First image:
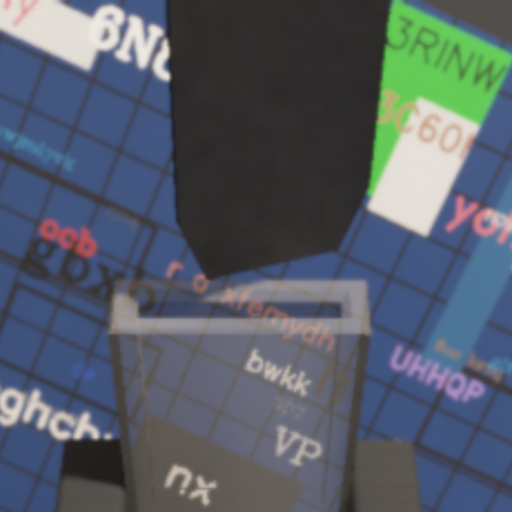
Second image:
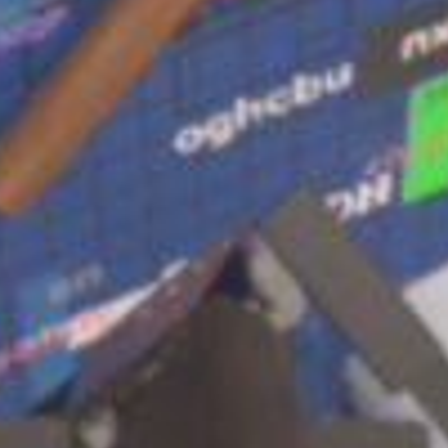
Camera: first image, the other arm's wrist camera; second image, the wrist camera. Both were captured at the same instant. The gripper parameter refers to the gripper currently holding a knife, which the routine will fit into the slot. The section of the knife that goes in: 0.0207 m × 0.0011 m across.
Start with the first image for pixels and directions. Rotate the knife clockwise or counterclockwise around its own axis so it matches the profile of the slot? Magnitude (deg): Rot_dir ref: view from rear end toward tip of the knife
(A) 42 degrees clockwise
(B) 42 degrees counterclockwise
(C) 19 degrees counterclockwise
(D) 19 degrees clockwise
D
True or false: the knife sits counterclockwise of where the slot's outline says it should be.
True.
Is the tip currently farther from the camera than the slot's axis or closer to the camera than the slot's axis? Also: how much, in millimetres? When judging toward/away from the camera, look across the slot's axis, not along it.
farther, 3.6 mm
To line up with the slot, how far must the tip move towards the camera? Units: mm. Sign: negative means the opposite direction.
+3.6
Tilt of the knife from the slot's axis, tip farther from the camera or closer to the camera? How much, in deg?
0 degrees
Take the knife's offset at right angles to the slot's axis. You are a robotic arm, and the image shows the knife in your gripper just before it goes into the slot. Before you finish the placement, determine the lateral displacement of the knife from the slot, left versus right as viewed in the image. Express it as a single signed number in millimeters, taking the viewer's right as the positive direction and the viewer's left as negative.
+3.5 mm
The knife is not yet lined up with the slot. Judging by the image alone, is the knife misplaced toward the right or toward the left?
Toward the right
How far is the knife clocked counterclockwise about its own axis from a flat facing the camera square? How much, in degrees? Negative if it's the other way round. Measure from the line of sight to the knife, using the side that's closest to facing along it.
+21
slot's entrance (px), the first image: (239, 303)
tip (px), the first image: (272, 263)
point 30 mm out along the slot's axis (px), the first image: (240, 51)
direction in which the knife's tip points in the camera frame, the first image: [0.01, 0.59, 0.81]
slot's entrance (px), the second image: (185, 363)
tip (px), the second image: (189, 320)
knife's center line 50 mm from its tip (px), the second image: (189, 391)
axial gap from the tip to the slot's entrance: 2.5 mm
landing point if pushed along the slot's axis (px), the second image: (189, 318)
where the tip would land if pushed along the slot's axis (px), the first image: (271, 281)
